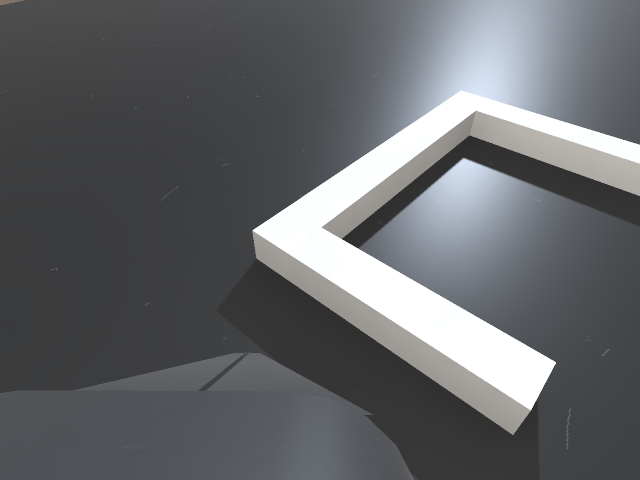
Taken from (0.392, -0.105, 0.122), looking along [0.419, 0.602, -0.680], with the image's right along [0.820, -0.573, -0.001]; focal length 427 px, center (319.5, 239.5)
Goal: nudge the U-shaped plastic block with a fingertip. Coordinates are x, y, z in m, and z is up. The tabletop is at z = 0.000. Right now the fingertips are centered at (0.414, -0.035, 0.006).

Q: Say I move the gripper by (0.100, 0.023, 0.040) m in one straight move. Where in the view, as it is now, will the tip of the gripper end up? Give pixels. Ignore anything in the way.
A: (446, 121)

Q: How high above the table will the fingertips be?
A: 0.047 m

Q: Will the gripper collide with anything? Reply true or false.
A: false
